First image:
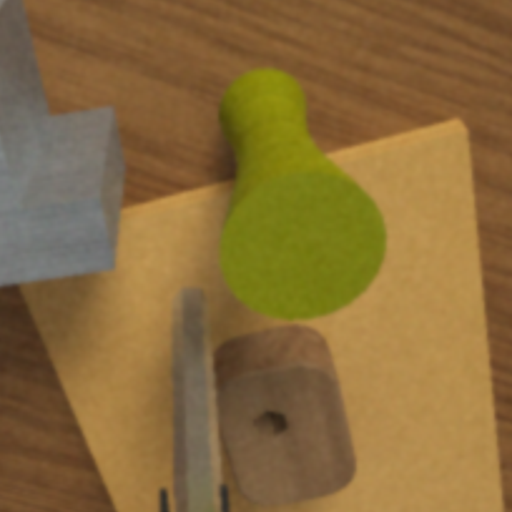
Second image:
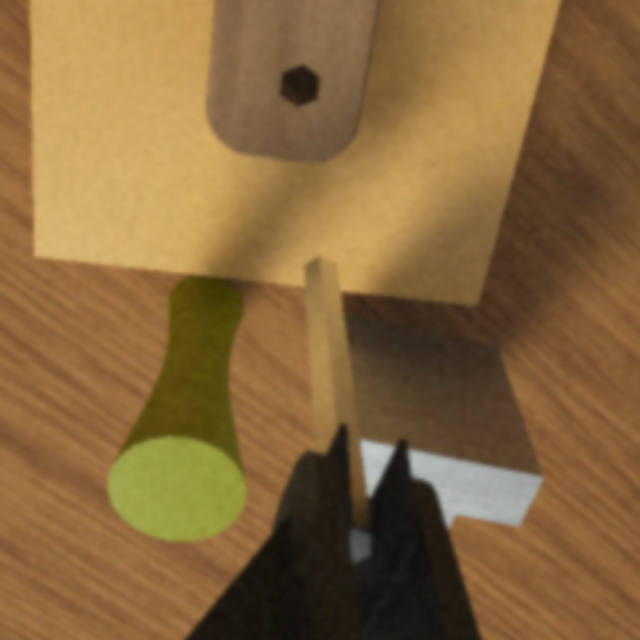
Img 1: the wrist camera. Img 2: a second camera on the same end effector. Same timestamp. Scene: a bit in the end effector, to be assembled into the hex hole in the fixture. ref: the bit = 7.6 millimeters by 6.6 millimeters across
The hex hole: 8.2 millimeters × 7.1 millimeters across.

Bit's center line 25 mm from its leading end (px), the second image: [326, 336]
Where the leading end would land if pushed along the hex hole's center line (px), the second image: [320, 270]
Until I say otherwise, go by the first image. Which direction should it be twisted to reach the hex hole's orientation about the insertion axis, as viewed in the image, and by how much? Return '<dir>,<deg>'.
clockwise,12
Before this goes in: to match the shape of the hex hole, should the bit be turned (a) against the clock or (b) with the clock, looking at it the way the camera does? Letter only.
b
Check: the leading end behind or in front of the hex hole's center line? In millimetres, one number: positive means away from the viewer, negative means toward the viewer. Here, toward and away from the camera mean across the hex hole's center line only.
-35.7
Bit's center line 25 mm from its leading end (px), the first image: [193, 373]
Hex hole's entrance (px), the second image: [300, 86]
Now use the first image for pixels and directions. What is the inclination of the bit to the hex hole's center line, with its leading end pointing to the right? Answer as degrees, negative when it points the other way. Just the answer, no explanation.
0
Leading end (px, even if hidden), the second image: [320, 271]
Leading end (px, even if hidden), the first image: [190, 299]
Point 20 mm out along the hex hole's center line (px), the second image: [301, 124]
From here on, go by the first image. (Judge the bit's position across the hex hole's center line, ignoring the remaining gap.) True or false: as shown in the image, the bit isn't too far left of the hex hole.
False
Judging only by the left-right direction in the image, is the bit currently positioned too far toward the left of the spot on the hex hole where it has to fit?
Yes
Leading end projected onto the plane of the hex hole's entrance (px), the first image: [190, 298]
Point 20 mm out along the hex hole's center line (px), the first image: [280, 484]
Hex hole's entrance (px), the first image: [271, 424]
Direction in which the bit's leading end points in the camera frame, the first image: [0.03, -0.59, 0.81]
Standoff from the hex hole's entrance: 0.5 mm
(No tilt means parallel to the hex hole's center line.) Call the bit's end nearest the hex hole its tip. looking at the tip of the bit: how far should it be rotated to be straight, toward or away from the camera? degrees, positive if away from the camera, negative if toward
+2°
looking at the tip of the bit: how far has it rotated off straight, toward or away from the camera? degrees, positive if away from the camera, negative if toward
-2°
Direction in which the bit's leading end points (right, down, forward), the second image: [-0.01, -0.47, 0.88]
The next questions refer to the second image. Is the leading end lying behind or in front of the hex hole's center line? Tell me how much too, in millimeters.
38.3 mm behind
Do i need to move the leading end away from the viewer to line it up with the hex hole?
No
